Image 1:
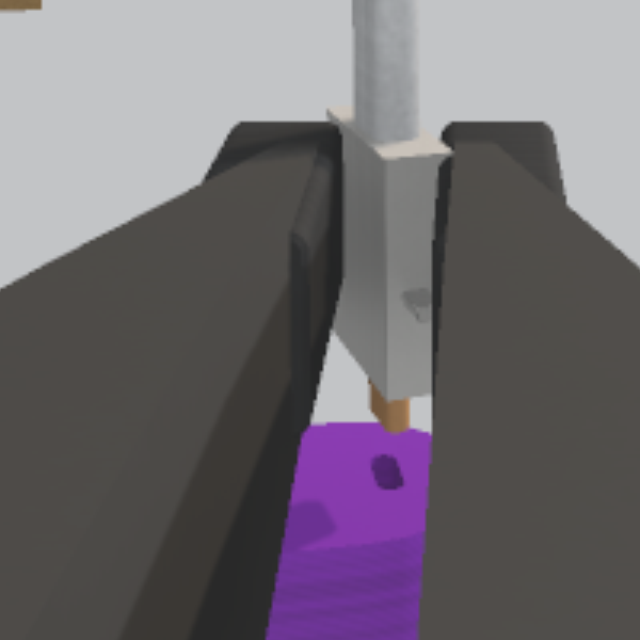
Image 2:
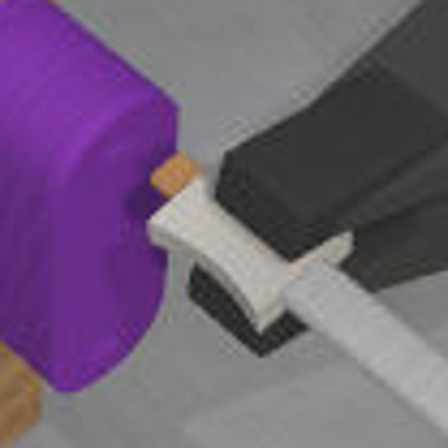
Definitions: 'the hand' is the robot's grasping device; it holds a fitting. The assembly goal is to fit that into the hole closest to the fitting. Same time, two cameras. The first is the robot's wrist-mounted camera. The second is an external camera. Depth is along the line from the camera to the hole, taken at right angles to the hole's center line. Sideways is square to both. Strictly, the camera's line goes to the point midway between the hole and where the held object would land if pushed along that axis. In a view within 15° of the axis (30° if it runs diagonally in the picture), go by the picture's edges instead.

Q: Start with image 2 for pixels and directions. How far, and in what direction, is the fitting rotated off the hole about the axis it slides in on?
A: 9 degrees counterclockwise
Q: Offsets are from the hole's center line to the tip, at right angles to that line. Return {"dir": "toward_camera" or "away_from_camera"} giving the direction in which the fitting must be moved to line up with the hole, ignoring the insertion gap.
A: {"dir": "toward_camera"}
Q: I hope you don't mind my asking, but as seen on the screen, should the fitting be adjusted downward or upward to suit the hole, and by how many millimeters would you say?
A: Downward, 2.6 mm
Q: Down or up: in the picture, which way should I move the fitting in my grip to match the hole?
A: down
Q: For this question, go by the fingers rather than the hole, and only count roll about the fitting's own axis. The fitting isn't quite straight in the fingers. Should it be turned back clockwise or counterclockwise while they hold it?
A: It should be turned back clockwise, 20 degrees.
